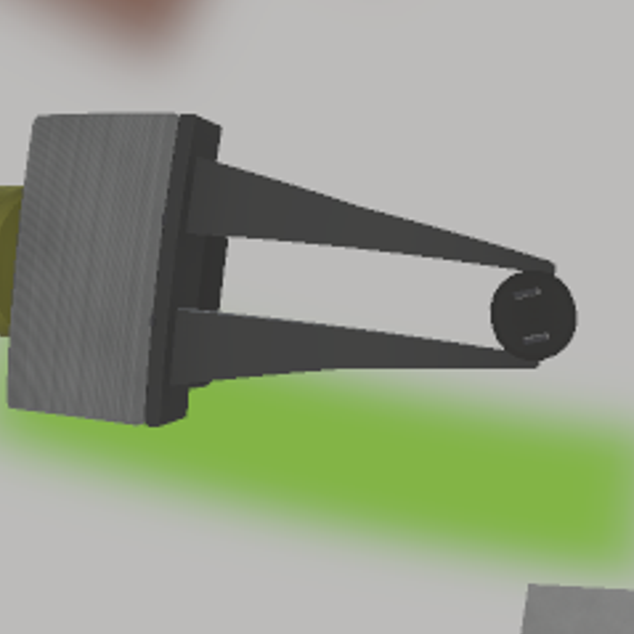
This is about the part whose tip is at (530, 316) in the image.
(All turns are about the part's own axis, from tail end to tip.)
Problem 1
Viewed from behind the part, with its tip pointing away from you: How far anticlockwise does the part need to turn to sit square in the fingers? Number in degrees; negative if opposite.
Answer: 21.0
